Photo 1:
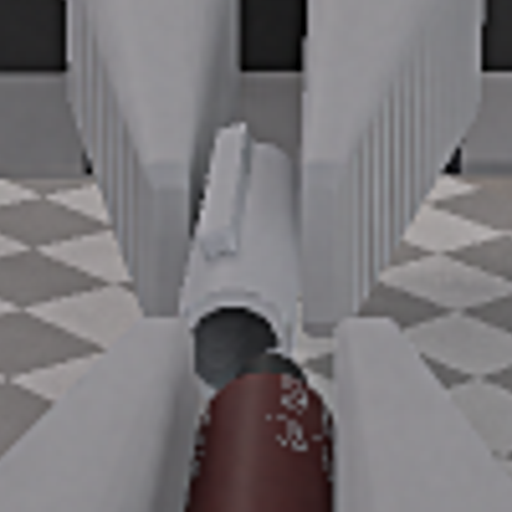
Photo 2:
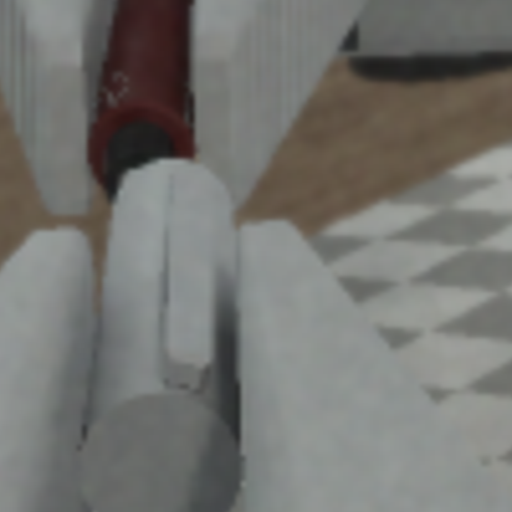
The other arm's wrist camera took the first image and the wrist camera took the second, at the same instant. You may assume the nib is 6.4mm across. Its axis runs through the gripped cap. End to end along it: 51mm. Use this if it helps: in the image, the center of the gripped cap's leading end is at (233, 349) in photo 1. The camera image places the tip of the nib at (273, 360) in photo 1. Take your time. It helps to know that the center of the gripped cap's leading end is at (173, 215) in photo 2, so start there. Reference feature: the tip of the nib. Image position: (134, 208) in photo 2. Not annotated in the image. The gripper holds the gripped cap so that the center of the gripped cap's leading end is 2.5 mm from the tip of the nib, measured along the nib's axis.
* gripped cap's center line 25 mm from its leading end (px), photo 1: (244, 260)
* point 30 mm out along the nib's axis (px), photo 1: (282, 254)
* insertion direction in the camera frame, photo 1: [-0.01, 0.30, -0.95]
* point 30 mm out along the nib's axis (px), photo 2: (119, 337)
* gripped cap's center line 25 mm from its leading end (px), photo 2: (167, 321)
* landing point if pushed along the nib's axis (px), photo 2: (173, 206)
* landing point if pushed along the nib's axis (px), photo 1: (232, 359)
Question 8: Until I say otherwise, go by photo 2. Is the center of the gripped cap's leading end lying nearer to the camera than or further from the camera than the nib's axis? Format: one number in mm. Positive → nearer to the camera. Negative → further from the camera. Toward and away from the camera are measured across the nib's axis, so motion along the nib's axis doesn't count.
1
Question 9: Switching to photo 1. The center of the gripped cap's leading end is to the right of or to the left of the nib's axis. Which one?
left
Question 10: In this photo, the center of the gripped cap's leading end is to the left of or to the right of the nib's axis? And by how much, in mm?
3 mm left
